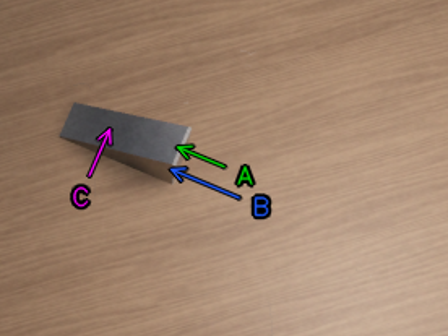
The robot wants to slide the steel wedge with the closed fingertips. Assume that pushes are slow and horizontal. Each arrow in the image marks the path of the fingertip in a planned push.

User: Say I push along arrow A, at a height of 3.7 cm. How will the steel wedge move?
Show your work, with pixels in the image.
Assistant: The push goes from (224, 166) to (178, 147).
In the image, it goes mostly left.
The center of mass is at (139, 143). Projected to the push's height, it's at (138, 130).
The push's line passes through the center of mass.
Pushing left, through the center of mass, slides it with almost no turn.
Answer: It slides along with almost no turn.
